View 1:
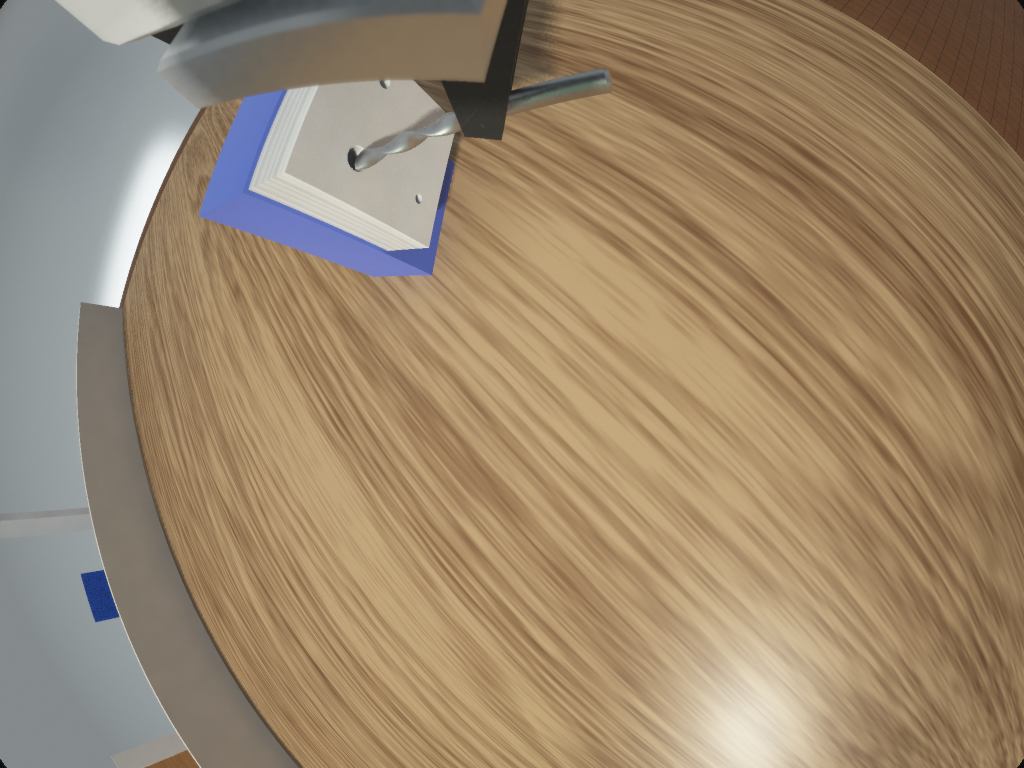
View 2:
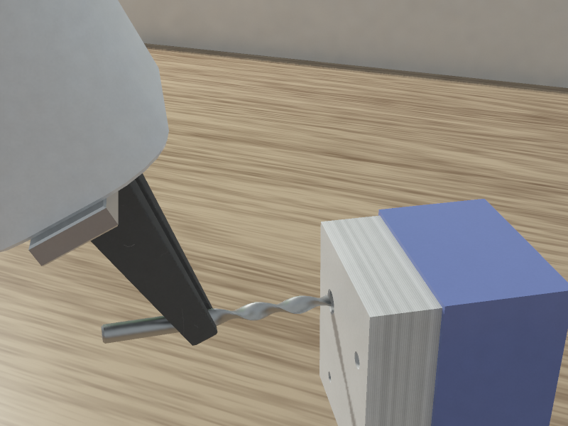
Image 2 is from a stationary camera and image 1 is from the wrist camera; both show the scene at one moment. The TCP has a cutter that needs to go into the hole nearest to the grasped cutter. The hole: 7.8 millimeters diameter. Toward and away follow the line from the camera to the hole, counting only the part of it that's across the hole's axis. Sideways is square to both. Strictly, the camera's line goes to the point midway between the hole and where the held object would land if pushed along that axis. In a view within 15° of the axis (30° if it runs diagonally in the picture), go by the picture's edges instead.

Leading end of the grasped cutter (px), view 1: (358, 162)
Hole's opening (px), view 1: (357, 158)
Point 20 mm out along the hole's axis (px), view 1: (406, 144)
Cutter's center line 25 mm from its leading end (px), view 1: (420, 134)
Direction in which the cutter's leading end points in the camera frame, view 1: [-0.89, -0.01, 0.45]
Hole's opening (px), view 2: (330, 301)
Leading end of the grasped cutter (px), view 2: (328, 300)
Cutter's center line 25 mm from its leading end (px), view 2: (258, 310)
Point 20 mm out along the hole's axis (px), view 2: (273, 309)
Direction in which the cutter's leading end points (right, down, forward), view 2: [0.95, -0.11, 0.29]
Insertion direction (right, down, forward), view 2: [0.98, -0.10, 0.16]
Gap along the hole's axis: 0.5 mm
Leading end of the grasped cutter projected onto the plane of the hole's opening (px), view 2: (329, 300)
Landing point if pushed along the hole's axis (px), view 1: (357, 162)

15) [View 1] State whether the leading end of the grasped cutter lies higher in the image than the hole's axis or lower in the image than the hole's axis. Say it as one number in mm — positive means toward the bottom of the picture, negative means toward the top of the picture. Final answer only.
+1.3

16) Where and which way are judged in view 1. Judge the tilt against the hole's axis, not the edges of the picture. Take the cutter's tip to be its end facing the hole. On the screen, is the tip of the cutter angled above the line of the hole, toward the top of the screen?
No

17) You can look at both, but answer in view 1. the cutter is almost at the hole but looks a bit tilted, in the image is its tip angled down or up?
its tip is angled down.
